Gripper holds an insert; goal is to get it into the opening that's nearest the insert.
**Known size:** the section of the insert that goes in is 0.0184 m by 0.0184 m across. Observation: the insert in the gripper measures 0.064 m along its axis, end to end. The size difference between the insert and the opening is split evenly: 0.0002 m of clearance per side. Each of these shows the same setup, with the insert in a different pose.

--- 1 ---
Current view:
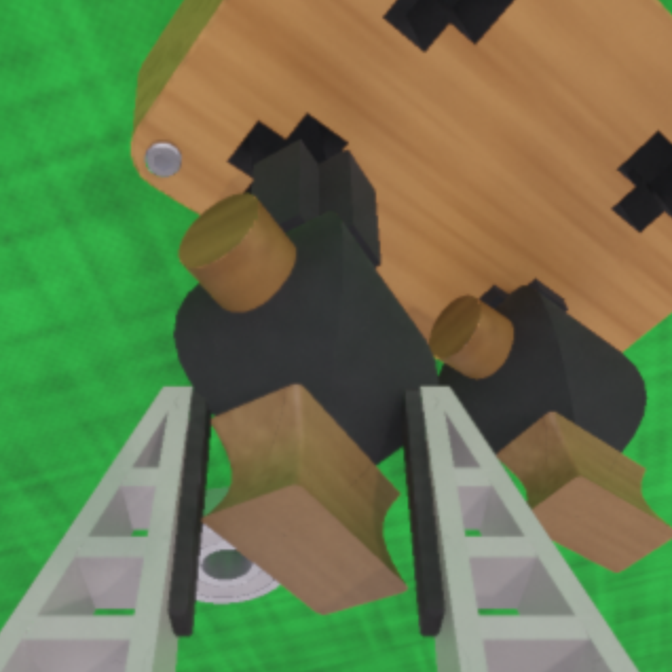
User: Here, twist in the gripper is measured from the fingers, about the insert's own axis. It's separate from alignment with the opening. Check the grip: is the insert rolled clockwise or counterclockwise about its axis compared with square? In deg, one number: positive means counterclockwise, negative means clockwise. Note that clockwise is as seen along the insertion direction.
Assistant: 32
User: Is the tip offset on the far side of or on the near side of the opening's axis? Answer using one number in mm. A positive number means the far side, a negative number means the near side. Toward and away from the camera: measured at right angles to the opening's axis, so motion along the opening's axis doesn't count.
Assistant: 0.8
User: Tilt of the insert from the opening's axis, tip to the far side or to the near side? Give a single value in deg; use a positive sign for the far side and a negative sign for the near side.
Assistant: -5
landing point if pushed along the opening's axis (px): (305, 175)
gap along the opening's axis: 5.7 mm

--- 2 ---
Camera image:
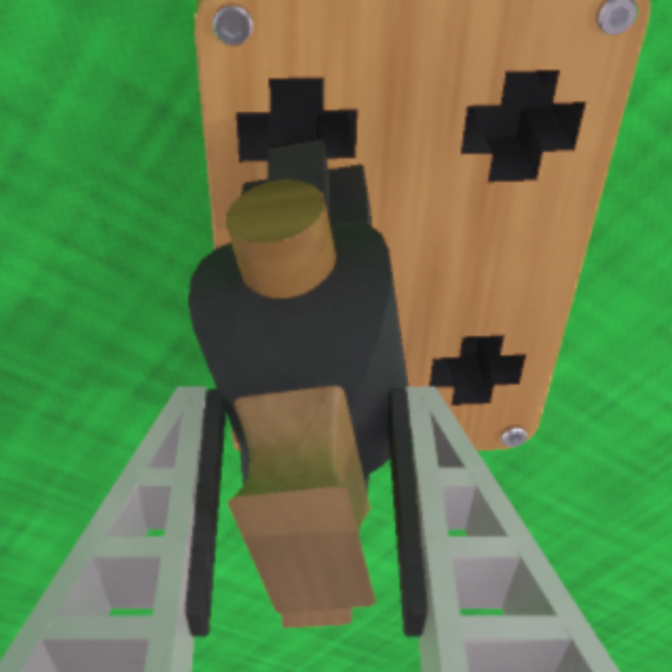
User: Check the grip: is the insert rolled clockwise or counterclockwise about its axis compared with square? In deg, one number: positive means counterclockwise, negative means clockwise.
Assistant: 11
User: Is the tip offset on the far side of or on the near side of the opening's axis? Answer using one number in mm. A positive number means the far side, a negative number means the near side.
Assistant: 4.6
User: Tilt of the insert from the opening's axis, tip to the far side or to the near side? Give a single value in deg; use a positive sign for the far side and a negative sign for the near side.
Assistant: -4
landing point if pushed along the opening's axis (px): (303, 162)
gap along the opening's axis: 9.6 mm

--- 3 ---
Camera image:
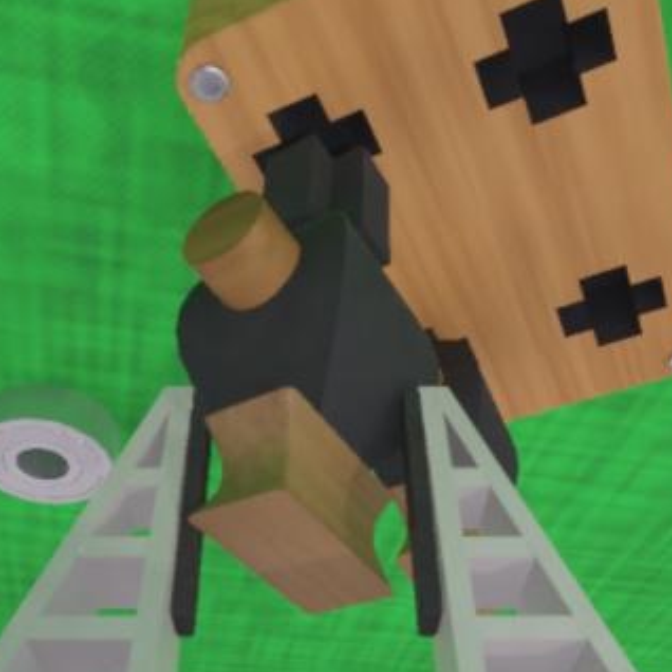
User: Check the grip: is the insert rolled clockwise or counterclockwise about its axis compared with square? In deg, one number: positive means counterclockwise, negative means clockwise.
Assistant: 32
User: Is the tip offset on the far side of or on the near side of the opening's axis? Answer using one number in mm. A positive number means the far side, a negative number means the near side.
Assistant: 1.6
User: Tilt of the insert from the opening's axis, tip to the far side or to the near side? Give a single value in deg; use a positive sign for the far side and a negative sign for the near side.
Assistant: -1
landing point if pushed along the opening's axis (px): (323, 162)
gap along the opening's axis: 6.8 mm

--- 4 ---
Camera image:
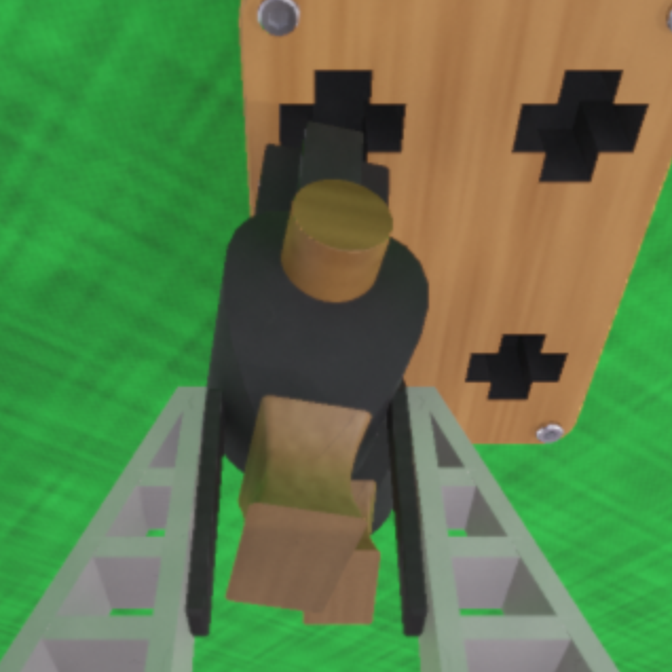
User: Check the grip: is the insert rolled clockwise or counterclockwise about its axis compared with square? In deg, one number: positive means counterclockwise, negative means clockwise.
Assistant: -10
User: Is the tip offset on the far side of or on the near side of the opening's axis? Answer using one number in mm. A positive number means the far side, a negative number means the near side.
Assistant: 3.9
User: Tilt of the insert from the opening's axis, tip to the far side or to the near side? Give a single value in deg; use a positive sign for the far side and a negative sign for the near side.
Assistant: -5
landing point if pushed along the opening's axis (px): (322, 152)
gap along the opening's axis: 5.9 mm
